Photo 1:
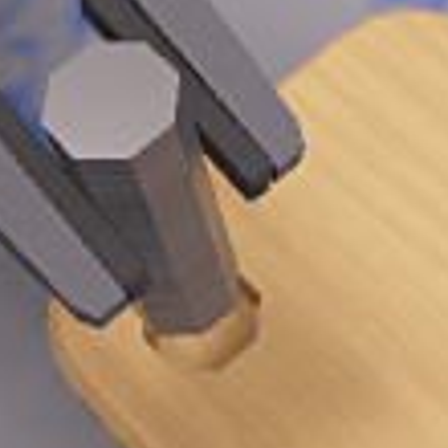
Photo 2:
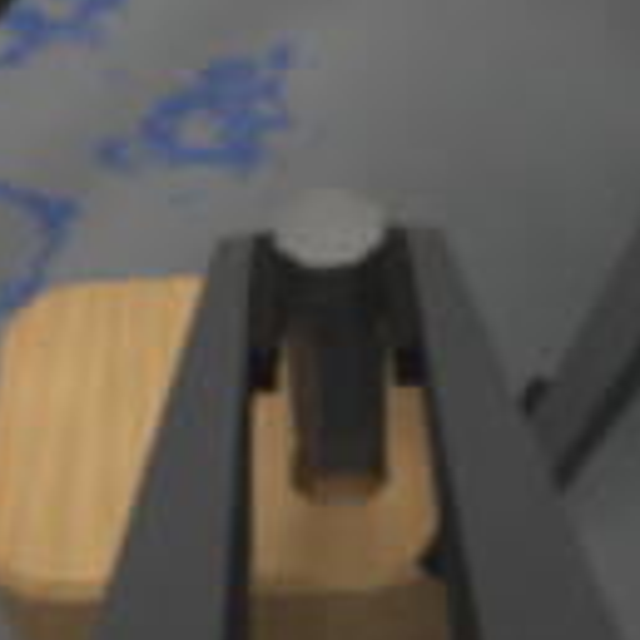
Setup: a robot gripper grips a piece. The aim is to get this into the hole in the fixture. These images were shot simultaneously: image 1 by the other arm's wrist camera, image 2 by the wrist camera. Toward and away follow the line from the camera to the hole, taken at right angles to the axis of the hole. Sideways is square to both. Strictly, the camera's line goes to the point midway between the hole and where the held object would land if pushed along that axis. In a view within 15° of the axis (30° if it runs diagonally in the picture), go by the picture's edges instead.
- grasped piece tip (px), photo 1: (183, 286)
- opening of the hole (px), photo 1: (200, 315)
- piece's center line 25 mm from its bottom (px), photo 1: (121, 127)
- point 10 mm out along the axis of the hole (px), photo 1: (179, 264)
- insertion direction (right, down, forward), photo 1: [-0.01, 0.51, 0.86]
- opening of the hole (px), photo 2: (339, 469)
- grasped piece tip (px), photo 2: (341, 435)
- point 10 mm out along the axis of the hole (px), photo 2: (336, 408)
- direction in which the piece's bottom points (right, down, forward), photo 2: [0.02, 0.72, 0.70]
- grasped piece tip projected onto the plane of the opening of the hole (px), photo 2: (343, 471)
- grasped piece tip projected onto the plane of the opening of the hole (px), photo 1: (195, 315)
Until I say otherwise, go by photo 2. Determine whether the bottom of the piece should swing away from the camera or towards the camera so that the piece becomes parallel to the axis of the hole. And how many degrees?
0°
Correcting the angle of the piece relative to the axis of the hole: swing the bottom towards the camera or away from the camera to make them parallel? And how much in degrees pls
0°
